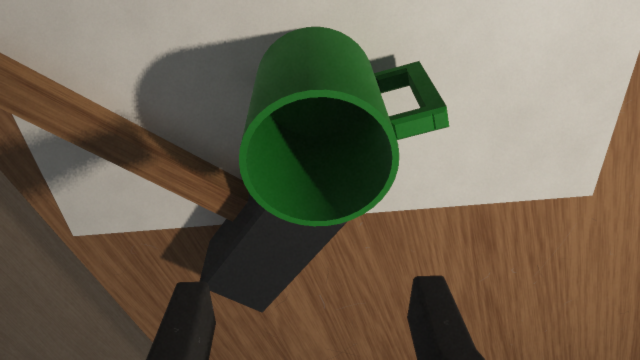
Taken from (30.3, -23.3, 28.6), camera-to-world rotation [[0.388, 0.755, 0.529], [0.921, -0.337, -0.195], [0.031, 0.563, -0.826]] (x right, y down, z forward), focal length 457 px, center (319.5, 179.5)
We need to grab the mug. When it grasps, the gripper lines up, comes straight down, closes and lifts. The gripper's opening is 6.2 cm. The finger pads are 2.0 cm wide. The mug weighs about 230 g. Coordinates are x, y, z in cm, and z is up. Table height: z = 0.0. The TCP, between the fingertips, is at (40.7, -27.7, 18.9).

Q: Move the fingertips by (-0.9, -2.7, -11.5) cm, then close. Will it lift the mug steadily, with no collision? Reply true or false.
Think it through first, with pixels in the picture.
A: Open fingertips: (194, 134) and (313, 131)
Their height above the table: 7.4 cm
Way in: clear.
The fingers overlap it by 2.4 cm from their tips.
Width at the pads: 0.6 cm
Once gripped, the pads press on it head-on.
Weight: about 230 g
Center of mass: (326, 111), 4.3 cm horizontally from the middle of where it's gripped
The pads can hold that.
Answer: true

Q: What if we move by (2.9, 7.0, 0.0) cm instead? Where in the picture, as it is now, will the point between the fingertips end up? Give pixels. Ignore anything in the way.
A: (549, 295)

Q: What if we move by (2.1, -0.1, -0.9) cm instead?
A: (332, 318)
